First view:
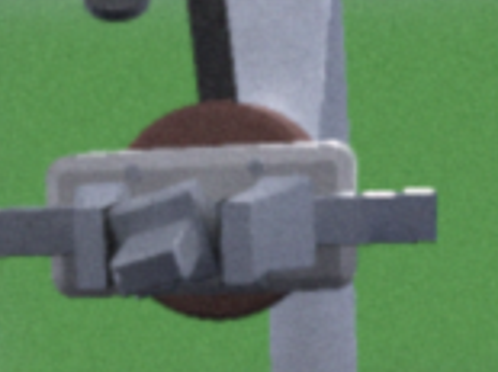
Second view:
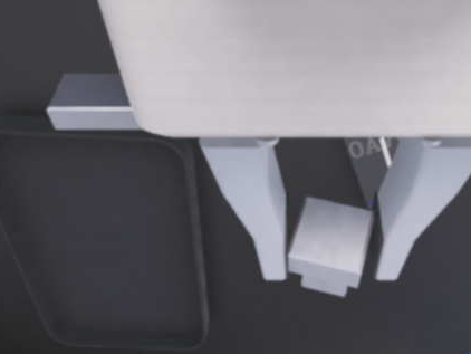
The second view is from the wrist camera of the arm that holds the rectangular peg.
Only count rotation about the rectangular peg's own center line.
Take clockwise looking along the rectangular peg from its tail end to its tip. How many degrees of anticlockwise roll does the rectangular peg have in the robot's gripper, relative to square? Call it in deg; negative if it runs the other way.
-15
